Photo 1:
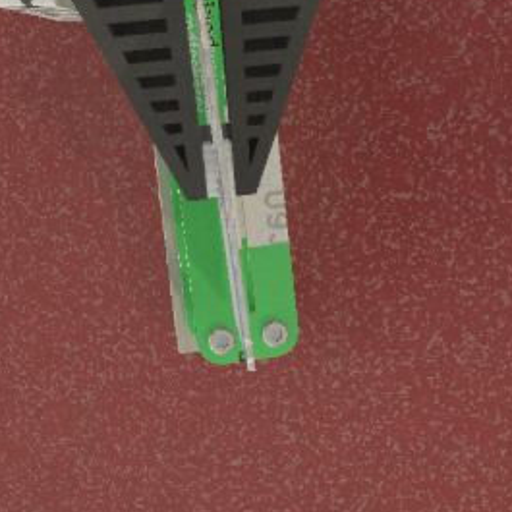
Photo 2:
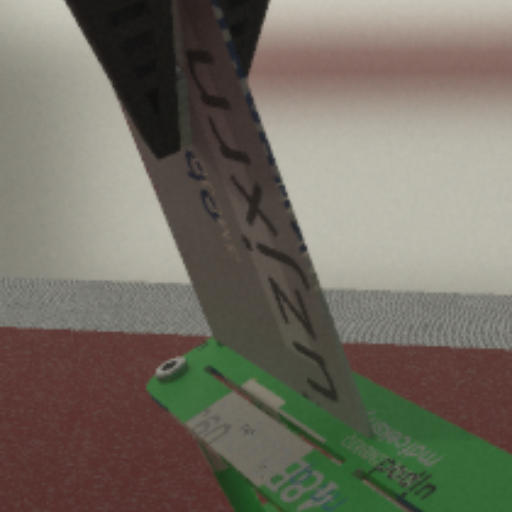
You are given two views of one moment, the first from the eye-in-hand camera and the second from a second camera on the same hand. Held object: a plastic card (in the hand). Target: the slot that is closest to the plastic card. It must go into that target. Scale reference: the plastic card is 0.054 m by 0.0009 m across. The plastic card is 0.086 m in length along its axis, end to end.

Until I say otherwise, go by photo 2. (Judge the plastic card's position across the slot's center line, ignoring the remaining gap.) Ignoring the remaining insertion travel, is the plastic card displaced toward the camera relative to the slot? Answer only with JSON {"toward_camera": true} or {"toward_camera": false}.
{"toward_camera": false}
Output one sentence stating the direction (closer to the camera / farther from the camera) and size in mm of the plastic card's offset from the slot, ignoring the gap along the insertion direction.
The plastic card is 1.1 mm farther from the camera.
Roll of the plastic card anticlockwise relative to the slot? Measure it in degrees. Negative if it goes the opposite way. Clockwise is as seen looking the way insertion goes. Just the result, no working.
+1.4
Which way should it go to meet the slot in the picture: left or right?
Left
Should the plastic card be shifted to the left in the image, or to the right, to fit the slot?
It should be shifted to the left.
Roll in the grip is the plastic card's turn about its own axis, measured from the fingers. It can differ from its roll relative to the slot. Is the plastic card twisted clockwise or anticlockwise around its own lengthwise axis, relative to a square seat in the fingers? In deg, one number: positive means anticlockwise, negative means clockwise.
+1.4
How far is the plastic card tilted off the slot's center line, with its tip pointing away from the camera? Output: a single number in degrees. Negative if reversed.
+2.3
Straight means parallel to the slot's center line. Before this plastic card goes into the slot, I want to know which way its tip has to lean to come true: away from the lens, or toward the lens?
Toward the lens
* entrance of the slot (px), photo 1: (239, 194)
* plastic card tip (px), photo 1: (219, 196)
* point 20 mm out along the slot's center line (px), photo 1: (251, 194)
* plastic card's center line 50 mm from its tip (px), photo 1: (221, 184)
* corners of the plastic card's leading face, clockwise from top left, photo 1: (201, 81), (205, 81), (238, 310), (234, 311)
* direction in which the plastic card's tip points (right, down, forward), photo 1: [-0.08, -0.04, 1.00]
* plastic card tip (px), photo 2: (284, 381)
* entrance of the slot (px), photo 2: (265, 408)
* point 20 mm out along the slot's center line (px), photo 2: (206, 298)
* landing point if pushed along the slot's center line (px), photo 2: (289, 391)
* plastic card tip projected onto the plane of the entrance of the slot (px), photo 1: (219, 196)
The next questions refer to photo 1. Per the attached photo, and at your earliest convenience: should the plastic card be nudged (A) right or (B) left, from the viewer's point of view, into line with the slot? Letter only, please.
A
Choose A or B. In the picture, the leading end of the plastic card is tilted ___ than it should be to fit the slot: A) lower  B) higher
A
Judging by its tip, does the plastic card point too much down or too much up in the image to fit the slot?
down
